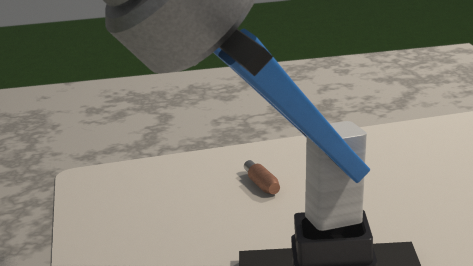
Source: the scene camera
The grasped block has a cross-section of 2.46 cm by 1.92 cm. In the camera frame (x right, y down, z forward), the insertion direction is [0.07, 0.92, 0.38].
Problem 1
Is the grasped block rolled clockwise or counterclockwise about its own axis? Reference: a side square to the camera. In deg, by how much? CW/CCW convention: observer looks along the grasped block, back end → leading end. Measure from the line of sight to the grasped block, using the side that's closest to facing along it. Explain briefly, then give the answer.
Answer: Across its leading end, its midline runs from [310, 222] to [355, 214]
Square to the camera, that would run from [308, 217] to [358, 219]
So it's rolled about 27° counterclockwise
Answer: counterclockwise, 27°

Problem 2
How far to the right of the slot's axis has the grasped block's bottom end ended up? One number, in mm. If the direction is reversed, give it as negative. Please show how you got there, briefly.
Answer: Leading end at [333, 218], slot at [332, 225]
Gap along the axis ≈ 2.8 mm
Pushed straight in, it lands at [333, 223]
Its miss has a component of 1.5 px right
Scale that way ≈ 2.02 px/mm
Offset = 1.5 / 2.02 = 0.7 mm
Answer: +0.7

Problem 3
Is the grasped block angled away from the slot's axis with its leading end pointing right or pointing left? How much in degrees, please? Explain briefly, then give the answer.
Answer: Leading end at [333, 218]
30 mm back along its center line: [335, 163]
If it were straight, that would be at [332, 163]
The difference has a component of 3.2 px right
At about 2.08 px/mm, that's 3.2 / 2.08 = 1.5 mm
Its back end leans asin(1.5 / 30) = 3° that way, so its leading end points left
Answer: left, 3°

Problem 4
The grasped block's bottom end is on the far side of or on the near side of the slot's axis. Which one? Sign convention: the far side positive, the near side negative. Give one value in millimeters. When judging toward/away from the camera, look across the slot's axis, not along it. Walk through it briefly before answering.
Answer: Leading end at [333, 218], slot at [332, 225]
Gap along the axis ≈ 2.8 mm
Pushed straight in, it lands at [333, 223]
Its miss has a component of 1.9 px to the far side
Scale that way ≈ 0.98 px/mm
Offset = 1.9 / 0.98 = 1.9 mm
Answer: +1.9

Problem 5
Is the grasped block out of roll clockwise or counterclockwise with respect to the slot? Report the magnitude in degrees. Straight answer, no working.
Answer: counterclockwise, 20°
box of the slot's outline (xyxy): [300, 212, 365, 239]
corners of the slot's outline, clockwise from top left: [300, 215], [358, 212], [365, 235], [303, 239]
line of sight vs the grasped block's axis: 62°
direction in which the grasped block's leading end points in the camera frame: [0.02, 0.93, 0.38]
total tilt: 3°
